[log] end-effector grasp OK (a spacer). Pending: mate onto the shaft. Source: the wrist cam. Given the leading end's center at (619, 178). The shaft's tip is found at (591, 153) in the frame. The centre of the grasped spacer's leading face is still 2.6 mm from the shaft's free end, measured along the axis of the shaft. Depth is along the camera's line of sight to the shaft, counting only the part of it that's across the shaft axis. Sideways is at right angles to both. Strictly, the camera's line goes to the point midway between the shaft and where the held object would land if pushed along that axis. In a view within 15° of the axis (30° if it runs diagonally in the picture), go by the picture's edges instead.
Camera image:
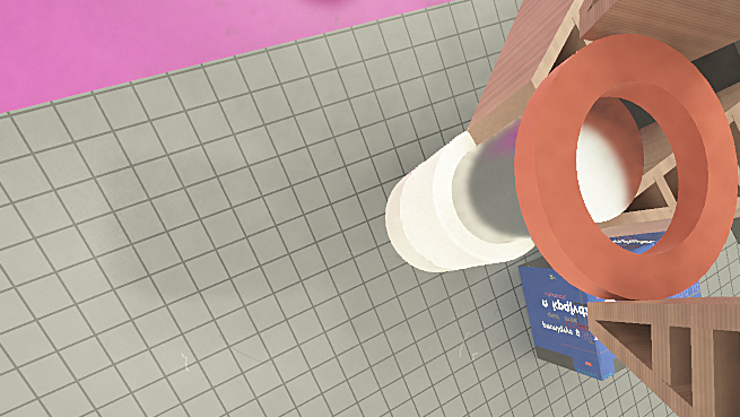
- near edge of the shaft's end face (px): (536, 173)
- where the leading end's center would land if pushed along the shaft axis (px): (603, 183)
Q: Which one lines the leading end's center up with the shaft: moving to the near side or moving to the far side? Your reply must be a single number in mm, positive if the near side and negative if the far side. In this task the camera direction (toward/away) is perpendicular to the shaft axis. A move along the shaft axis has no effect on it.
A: 0.6
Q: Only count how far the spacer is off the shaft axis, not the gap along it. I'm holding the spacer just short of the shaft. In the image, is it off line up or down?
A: down
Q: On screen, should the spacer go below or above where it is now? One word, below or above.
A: above
